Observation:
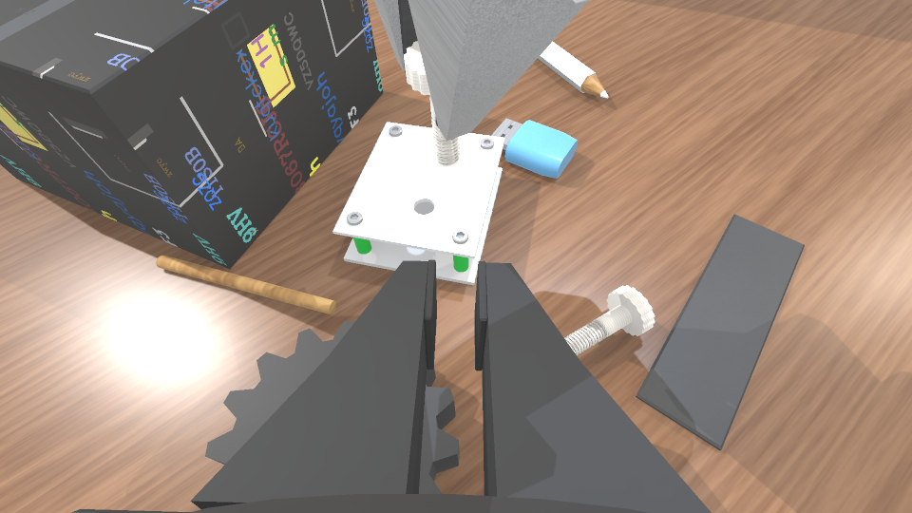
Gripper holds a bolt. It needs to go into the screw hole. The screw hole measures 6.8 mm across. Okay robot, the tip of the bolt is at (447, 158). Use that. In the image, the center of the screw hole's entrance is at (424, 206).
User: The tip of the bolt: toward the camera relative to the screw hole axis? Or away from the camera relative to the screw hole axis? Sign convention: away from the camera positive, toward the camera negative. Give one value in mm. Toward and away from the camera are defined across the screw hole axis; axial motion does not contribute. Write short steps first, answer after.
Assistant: Leading end at (447, 158), screw hole at (424, 206)
Gap along the axis ≈ 34.6 mm
Pushed straight in, it lands at (452, 245)
Its miss has a component of 41.4 px toward the camera
Scale that way ≈ 2.53 px/mm
Offset = 41.4 / 2.53 = 16.4 mm
=> -16.4
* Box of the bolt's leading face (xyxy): [435, 150, 459, 167]
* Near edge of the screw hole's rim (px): (424, 214)
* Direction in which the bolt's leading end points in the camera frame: [0.03, 0.57, 0.82]
